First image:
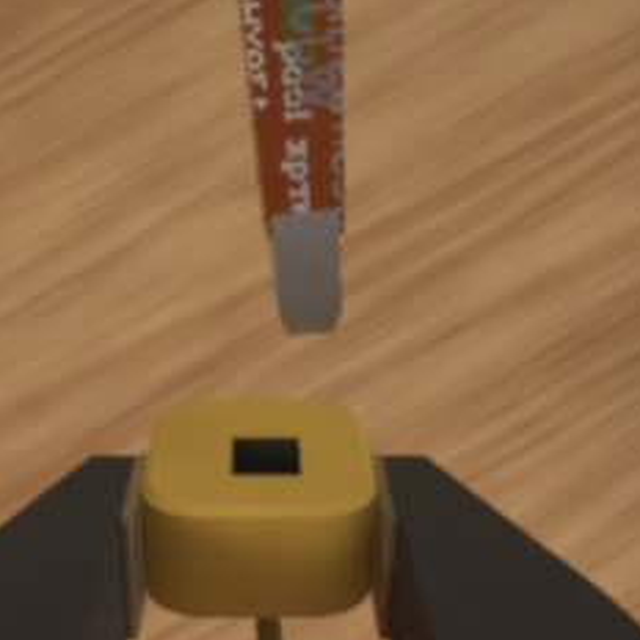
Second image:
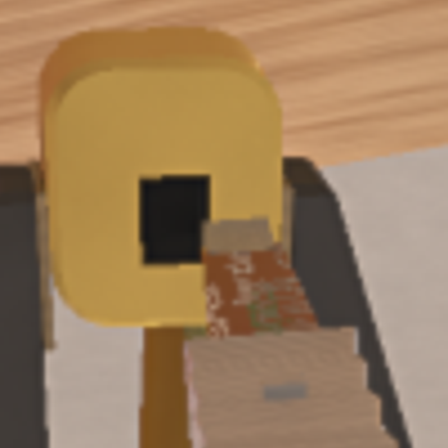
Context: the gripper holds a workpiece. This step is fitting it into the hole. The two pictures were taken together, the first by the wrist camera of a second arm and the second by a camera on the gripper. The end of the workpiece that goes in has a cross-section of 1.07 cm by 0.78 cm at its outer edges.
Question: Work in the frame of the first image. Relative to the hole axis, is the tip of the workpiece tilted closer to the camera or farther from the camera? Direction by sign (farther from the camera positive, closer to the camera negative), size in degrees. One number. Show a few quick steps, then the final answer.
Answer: If it were straight, the workpiece would be seen about 71° from end-on
It's seen about 73° from end-on
Its tail end leans 73 - 71 = 2° farther from the camera, so its tip points closer to the camera
Answer: -2

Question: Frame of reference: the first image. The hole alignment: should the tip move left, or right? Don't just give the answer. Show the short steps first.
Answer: Tip at [308, 325], hole at [265, 456]
Gap along the axis ≈ 17.6 mm
Pushed straight in, it lands at [305, 450]
Its miss has a component of 39.6 px right
Scale that way ≈ 7.44 px/mm
Offset = 39.6 / 7.44 = 5.3 mm
Answer: left

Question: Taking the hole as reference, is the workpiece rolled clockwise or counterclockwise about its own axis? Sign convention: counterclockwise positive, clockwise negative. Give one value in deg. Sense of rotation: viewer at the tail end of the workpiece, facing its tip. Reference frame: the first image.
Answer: 4

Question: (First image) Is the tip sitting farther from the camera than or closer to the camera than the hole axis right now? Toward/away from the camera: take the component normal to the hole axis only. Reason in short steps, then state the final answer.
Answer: The first image: tip at [308, 325], hole at [265, 456]
The second image: tip at [236, 254], hole at [175, 221]
Let g be the gap along the axis, d the offset away from the first image's camera, and s the offset to the right in the first image
s ≈ 5.3 mm
In the first image it looks 16.6 mm out along the axis: 0.9 g + 0.43 d - 0.01 s = 16.6
In the second image it looks 6.3 mm out along the axis: 0.35 g - 0.88 d + 0.33 s = 6.3
Solving: g = 17.6 mm, d = 1.8 mm
Answer: farther

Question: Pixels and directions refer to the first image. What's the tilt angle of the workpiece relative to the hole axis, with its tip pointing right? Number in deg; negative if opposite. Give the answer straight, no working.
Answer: 5

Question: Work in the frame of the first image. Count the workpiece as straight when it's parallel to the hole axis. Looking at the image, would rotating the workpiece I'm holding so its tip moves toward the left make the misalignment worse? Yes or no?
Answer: No
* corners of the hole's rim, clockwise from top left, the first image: [232, 437], [299, 437], [302, 476], [230, 476]
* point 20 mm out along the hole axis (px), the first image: [266, 311]
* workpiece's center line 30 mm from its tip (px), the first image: [292, 74]
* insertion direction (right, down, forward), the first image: [0.00, 0.87, 0.49]
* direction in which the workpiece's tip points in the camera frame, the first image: [0.08, 0.89, 0.45]
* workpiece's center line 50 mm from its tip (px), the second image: [272, 412]
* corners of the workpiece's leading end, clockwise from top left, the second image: [211, 225], [257, 222], [260, 283], [215, 286]
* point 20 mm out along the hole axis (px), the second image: [195, 276]
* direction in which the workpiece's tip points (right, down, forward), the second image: [-0.13, -0.48, 0.87]
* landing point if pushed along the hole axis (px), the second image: [215, 207]

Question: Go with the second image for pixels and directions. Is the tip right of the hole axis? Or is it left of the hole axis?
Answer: right

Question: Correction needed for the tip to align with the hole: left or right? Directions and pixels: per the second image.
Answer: left

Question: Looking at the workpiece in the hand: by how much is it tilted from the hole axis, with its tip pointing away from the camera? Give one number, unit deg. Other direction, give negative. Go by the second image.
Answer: 4
